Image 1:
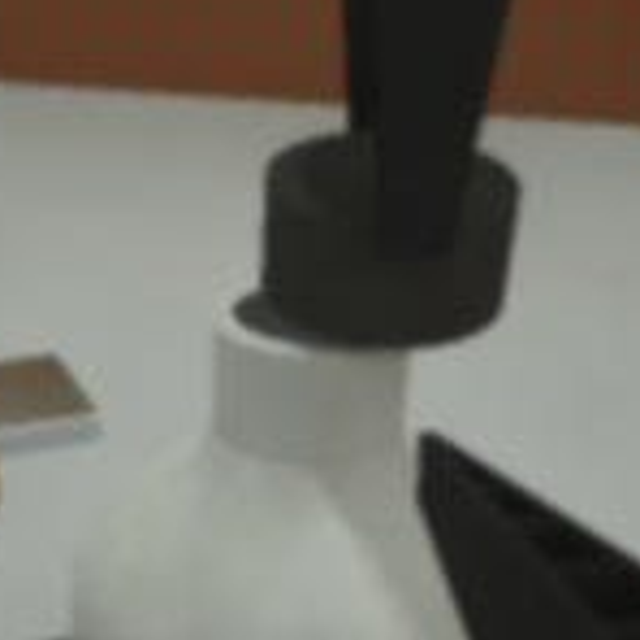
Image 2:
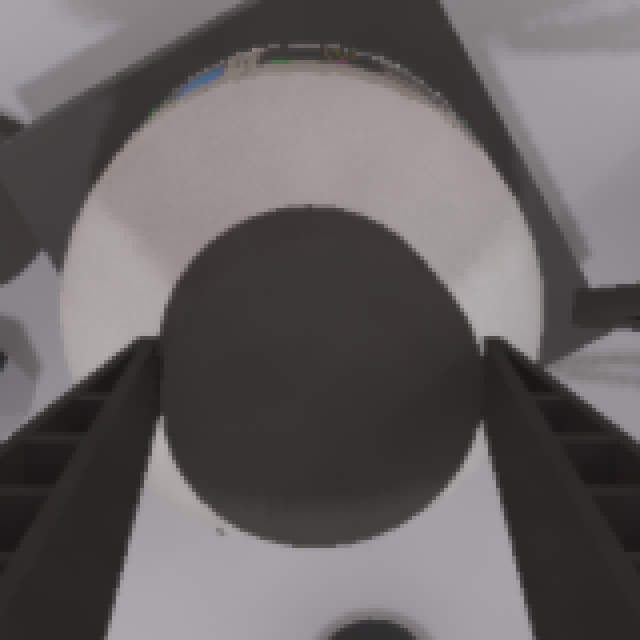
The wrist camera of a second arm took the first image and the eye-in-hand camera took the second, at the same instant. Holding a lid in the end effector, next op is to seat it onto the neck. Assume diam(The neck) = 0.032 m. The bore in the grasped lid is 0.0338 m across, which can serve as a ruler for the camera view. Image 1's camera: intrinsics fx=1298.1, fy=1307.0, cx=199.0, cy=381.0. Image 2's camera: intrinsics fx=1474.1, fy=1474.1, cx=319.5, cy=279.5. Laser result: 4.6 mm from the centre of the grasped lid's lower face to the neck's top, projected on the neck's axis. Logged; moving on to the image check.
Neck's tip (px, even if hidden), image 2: (297,414)
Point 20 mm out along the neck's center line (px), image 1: (319,191)

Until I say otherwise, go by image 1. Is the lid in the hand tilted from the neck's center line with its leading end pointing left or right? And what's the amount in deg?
Left, 1°
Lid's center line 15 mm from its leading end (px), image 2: (320,386)
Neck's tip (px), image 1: (312,312)
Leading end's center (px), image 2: (306,350)
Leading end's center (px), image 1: (381,289)
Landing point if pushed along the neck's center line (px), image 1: (379,316)

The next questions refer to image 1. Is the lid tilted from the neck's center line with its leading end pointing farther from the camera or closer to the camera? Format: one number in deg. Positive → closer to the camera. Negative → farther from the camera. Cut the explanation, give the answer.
-7

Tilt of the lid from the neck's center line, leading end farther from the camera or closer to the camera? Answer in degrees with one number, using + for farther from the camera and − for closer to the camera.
7
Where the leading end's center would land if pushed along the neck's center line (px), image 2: (306,339)
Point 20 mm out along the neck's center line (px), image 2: (294,470)
